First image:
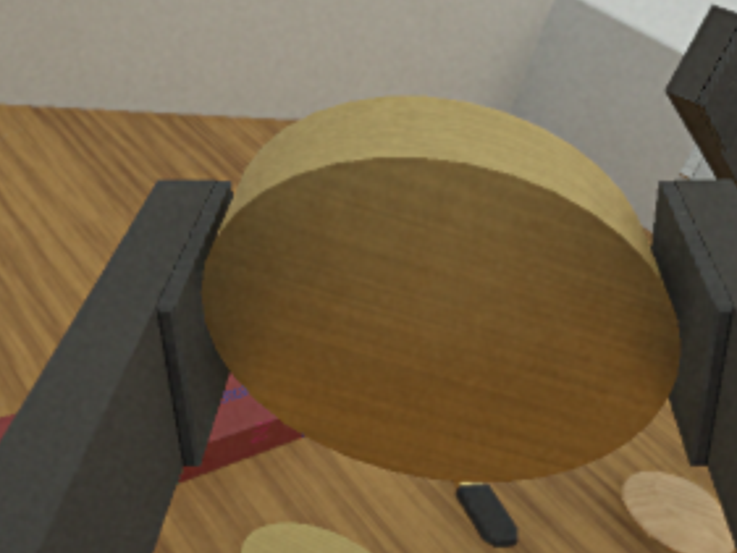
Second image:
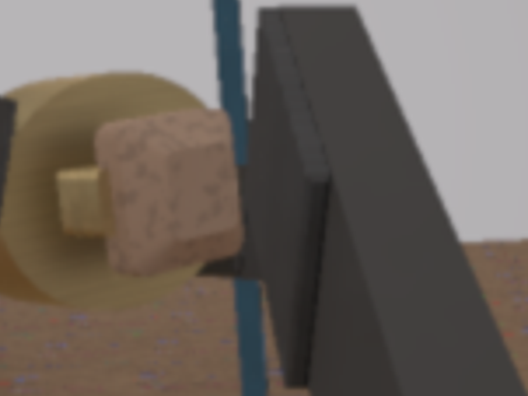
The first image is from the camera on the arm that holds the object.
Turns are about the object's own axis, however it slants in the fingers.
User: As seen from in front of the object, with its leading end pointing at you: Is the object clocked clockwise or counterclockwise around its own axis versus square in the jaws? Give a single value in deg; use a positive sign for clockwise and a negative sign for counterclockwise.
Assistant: -19

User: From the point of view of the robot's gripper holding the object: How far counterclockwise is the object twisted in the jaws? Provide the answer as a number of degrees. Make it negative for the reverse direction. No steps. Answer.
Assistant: -19

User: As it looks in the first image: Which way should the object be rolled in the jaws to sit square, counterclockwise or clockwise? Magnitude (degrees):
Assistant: counterclockwise, 19°

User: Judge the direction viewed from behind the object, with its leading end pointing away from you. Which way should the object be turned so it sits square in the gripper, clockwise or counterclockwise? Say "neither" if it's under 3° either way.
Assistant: counterclockwise

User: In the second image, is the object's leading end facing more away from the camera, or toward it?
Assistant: toward
